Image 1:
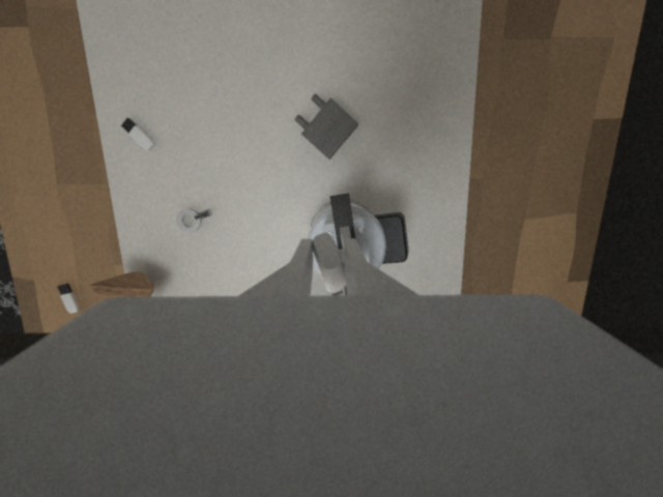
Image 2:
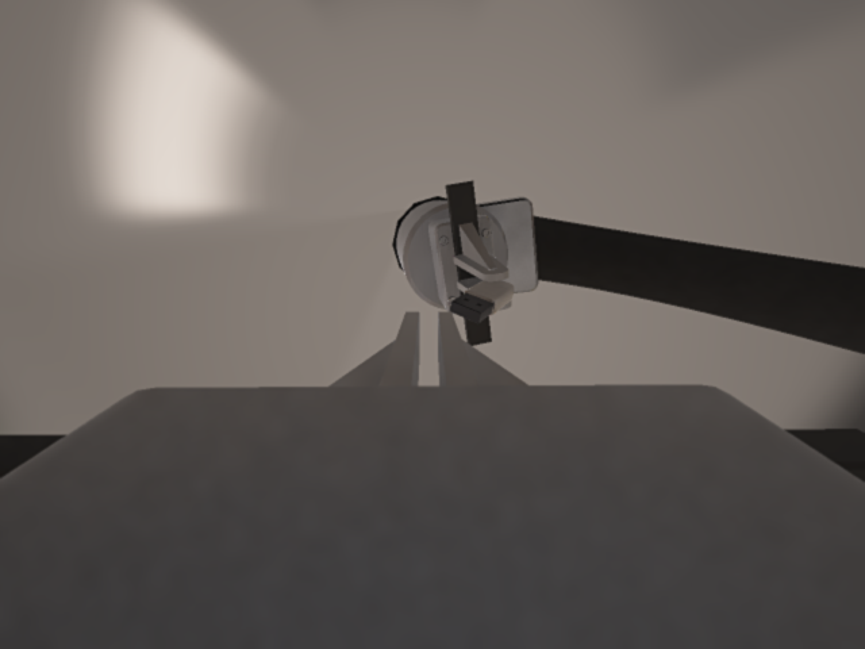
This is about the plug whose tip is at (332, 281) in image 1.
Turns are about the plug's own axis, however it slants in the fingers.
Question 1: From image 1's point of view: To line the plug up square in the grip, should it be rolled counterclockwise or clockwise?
clockwise

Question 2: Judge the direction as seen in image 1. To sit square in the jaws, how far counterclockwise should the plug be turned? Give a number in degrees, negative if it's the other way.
-20

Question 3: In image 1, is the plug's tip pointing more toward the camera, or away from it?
away

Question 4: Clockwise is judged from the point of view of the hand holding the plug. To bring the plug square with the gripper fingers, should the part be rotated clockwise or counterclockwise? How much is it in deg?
clockwise, 20 degrees

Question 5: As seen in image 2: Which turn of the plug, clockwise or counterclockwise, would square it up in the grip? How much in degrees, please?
counterclockwise, 20 degrees
